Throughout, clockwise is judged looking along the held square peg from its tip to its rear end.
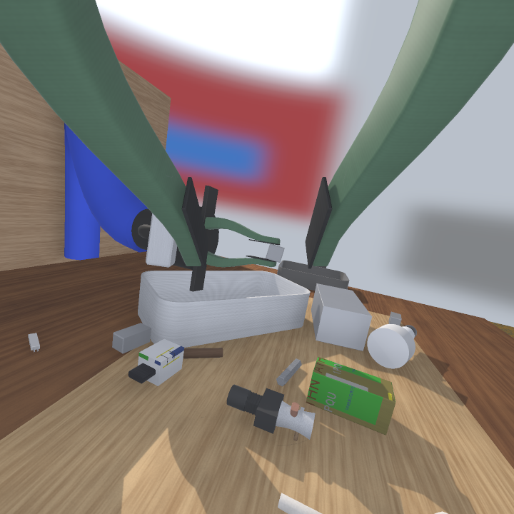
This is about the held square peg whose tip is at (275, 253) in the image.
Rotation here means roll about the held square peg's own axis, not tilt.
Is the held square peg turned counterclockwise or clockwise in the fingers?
Clockwise
